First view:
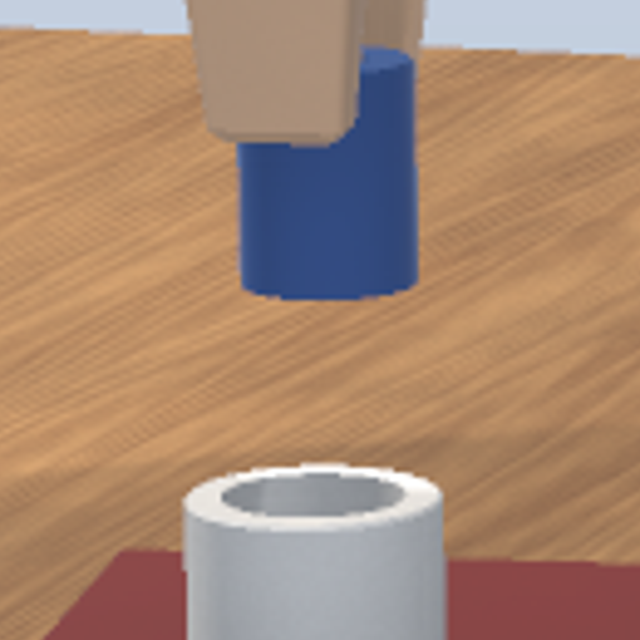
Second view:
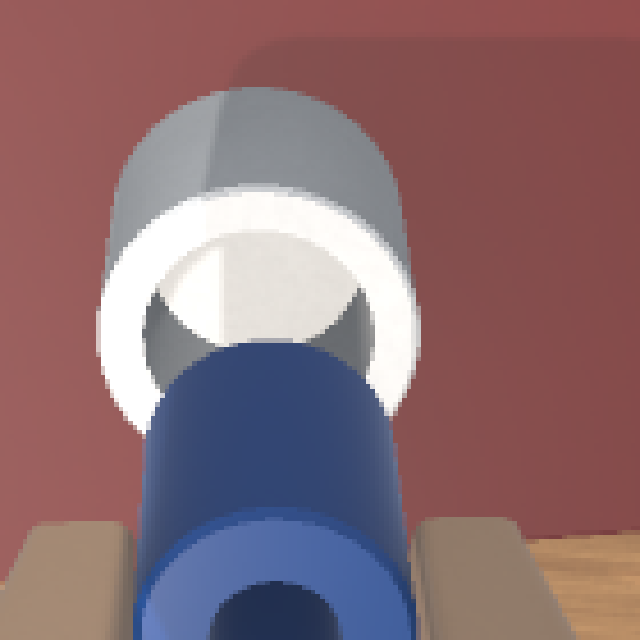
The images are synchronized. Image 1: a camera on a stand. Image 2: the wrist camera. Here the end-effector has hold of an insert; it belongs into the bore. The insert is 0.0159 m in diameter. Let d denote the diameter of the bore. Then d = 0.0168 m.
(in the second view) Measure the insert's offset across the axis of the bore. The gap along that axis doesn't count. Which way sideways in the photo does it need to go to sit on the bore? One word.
left

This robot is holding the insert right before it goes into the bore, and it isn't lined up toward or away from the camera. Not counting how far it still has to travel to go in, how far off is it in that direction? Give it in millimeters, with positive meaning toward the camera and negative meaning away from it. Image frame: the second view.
+2 mm

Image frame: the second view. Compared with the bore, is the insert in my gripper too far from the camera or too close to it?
It's too close to the camera.

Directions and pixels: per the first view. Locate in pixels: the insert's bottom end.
[329, 282]

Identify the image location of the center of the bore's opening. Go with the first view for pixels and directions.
[313, 495]

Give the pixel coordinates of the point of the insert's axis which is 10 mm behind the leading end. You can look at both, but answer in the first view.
[327, 171]

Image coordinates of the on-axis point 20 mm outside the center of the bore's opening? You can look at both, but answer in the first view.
[309, 278]

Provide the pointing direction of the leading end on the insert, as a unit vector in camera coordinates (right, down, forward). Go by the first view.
[0.04, 0.96, 0.27]

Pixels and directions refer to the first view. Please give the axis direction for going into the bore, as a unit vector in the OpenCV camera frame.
[0.03, 0.96, 0.27]

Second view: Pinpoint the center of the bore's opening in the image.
[258, 337]

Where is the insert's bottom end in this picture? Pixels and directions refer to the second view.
[269, 453]

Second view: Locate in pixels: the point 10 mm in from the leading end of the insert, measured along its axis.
[272, 540]

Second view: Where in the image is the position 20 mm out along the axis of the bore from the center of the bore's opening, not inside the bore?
[260, 483]

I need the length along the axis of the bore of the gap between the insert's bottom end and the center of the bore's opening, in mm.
20

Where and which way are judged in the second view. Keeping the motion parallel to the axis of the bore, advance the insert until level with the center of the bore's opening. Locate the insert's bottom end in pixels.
[266, 312]

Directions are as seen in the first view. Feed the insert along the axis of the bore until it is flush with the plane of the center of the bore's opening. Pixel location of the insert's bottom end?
[333, 497]
